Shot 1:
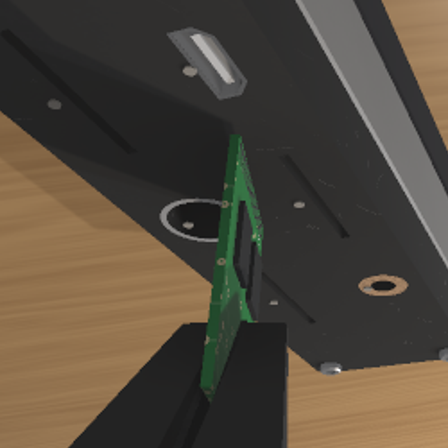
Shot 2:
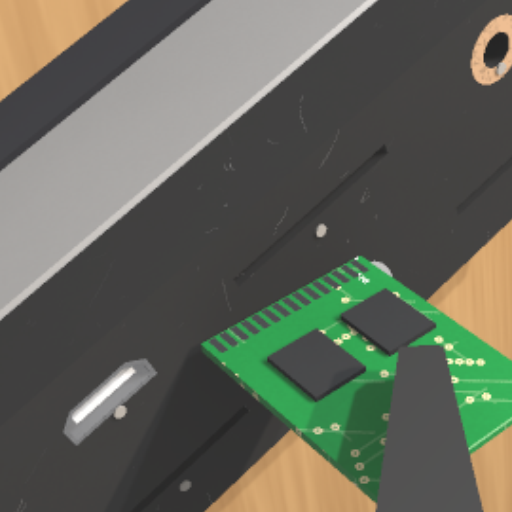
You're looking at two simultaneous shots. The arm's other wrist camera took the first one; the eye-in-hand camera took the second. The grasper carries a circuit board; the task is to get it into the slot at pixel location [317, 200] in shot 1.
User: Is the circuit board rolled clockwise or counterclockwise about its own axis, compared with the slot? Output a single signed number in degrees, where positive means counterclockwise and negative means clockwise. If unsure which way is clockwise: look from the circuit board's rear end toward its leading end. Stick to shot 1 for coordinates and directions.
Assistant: -19
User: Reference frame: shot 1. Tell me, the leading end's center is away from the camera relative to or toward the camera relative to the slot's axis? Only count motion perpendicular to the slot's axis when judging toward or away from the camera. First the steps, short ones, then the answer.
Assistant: Shot 1: leading end at [248, 184], slot at [317, 200]
Shot 2: leading end at [283, 301], slot at [312, 214]
Let g be the gap along the axis, d the offset away from shot 1's camera, and s the offset to the right in shot 1
s ≈ -13.1 mm
In shot 1 it looks -2.4 mm out along the axis: 0.86 g + 0.52 d + 0.03 s = -2.4
In shot 2 it looks 13.8 mm across the axis (down is positive): -0.68 d - 0.74 s = 13.8
Solving: g = 1.3 mm, d = -6.0 mm
So: Toward
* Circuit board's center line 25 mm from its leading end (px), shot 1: [235, 313]
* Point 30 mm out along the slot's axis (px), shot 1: [311, 351]
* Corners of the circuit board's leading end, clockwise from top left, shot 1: [230, 133], [240, 133], [263, 226], [255, 226]
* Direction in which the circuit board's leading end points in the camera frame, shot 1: [0.00, -0.83, 0.56]
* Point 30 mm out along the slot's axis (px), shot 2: [449, 308]
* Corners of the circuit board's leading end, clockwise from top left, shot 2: [200, 343], [359, 254], [360, 262], [201, 351]
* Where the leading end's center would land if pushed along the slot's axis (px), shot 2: [278, 297]
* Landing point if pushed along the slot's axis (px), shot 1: [248, 178]
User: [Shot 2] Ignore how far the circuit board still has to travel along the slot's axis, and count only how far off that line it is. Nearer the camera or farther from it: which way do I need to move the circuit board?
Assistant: Nearer the camera.
